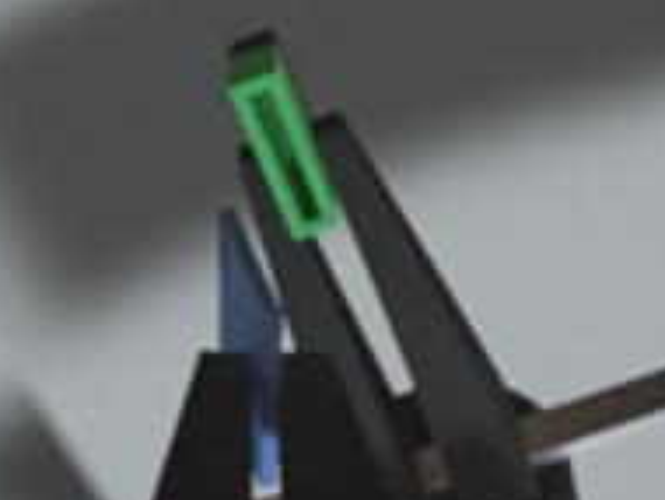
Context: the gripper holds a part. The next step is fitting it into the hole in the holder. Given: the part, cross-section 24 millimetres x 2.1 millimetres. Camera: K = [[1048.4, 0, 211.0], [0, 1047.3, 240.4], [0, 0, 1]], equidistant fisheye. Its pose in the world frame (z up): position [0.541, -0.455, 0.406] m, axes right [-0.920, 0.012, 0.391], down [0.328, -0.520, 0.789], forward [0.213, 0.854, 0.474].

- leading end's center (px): (225, 284)
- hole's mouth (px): (286, 159)
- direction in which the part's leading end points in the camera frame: [-0.15, -0.40, 0.90]
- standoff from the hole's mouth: 31.3 mm
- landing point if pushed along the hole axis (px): (227, 185)
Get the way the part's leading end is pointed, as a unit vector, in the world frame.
[0.20, 0.98, 0.05]
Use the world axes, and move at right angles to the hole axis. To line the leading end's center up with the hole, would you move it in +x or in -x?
-x
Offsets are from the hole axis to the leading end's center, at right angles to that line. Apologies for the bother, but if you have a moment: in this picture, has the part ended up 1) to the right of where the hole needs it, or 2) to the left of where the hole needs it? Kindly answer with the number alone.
2
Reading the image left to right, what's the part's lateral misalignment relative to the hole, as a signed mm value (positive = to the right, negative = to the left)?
-10.0 mm
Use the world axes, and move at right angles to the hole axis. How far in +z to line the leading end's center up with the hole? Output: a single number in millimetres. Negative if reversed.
-0.8
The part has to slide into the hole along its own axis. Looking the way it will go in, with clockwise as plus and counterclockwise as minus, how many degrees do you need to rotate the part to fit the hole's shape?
-23°
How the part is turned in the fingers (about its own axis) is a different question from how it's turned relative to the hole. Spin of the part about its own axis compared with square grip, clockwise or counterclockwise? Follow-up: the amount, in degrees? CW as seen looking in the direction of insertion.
counterclockwise, 1°
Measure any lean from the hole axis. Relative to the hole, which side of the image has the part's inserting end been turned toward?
Left
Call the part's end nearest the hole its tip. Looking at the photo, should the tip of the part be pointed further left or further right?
It should be pointed further right.
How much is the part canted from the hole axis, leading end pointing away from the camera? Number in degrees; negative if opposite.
5
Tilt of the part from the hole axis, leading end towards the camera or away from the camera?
away
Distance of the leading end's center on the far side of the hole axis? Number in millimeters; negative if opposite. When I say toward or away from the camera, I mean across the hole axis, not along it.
4.5
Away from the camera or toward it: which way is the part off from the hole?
away
